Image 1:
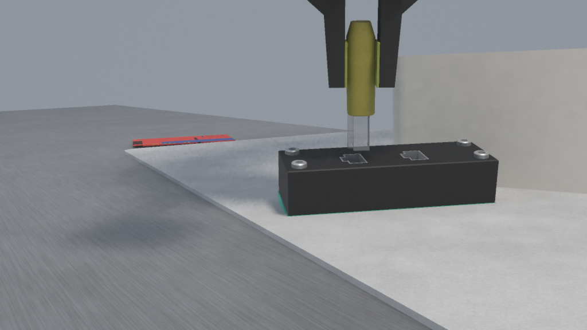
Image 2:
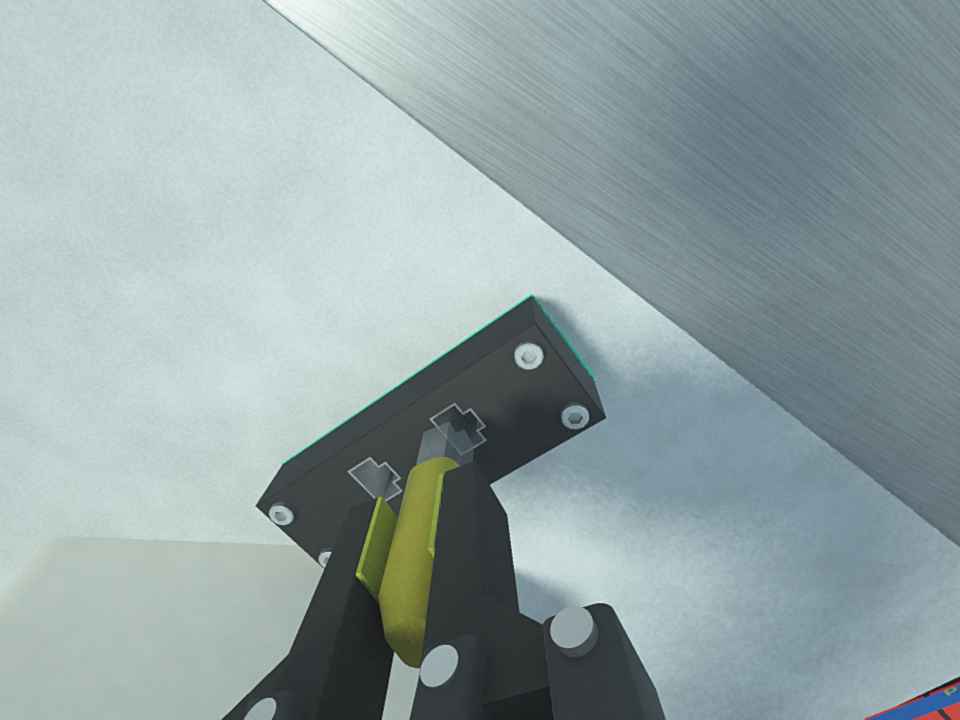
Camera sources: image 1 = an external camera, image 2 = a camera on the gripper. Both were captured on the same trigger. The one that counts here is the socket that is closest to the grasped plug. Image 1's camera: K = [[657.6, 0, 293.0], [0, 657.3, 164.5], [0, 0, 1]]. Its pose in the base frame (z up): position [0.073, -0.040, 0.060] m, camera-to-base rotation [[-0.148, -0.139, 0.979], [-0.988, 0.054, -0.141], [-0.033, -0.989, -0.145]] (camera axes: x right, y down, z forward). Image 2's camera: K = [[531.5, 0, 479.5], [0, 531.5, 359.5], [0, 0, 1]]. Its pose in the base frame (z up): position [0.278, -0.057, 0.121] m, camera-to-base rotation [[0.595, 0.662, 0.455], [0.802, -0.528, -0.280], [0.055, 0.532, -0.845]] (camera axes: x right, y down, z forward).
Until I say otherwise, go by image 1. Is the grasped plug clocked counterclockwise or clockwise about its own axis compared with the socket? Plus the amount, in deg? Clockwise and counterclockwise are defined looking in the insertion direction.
Clockwise, 11 degrees

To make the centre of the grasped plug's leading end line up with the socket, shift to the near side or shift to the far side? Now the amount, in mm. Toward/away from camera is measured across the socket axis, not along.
Near side, 0.5 mm

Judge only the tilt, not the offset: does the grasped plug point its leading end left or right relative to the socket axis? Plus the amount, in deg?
Right, 1 degree

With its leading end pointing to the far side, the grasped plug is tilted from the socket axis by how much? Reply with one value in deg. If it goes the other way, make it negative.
0

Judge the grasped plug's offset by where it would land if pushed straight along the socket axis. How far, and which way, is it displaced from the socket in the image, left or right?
2.3 mm right

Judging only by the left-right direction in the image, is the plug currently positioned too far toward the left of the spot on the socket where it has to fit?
No
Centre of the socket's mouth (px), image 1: x=354, y=158
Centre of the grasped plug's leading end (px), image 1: x=360, y=146
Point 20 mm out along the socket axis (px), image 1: x=355, y=112
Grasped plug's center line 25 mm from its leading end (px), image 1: x=360, y=88
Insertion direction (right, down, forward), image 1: [0.01, 0.95, 0.31]
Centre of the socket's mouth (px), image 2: x=458, y=429
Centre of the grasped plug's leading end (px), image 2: x=448, y=445
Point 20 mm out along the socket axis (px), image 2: x=450, y=480
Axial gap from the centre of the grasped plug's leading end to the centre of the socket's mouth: 5.1 mm
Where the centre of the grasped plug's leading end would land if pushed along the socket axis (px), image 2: x=450, y=434
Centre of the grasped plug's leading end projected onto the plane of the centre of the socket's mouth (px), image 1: x=360, y=158

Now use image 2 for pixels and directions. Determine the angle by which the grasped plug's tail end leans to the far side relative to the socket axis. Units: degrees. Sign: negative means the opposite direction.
-1

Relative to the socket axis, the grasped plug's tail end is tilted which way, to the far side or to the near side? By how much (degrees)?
Near side, 1 degree

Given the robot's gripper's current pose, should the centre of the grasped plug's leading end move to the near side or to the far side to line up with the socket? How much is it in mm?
Near side, 1.6 mm

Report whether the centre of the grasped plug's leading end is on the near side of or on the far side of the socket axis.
Far side
